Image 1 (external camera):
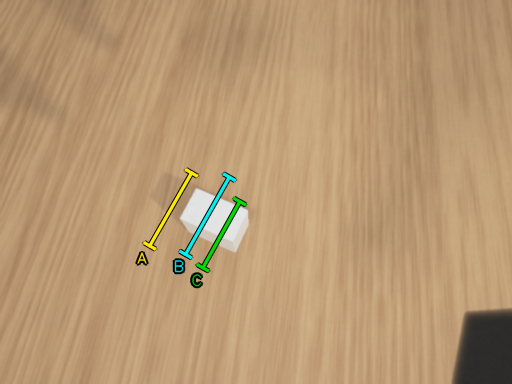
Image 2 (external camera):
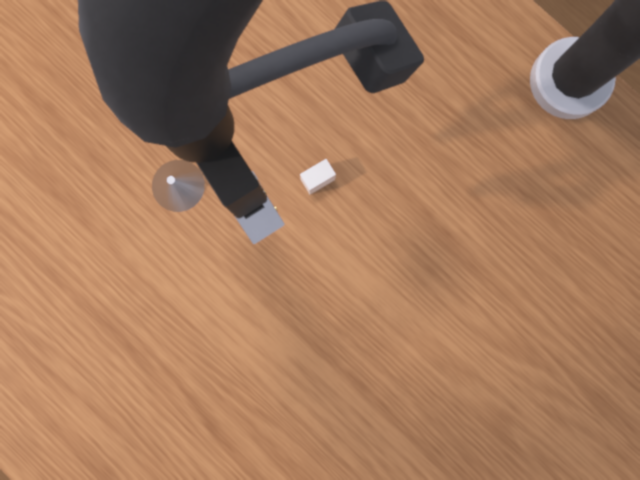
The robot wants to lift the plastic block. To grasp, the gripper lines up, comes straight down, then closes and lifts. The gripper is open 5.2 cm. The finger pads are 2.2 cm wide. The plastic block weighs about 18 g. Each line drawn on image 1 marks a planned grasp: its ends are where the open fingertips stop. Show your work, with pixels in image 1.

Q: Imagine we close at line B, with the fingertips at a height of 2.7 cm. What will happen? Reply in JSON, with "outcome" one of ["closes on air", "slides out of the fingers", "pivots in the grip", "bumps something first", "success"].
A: Open fingertips: (185, 254) and (229, 177)
Way in: clear.
The fingers overlap it by 0.4 cm from their tips.
Width at the pads: 2.0 cm
Once gripped, the pads press on it head-on.
Weight: about 18 g
Center of mass: (216, 221), 0.4 cm horizontally from the middle of where it's gripped
The pads can hold that.
Answer: {"outcome": "success"}
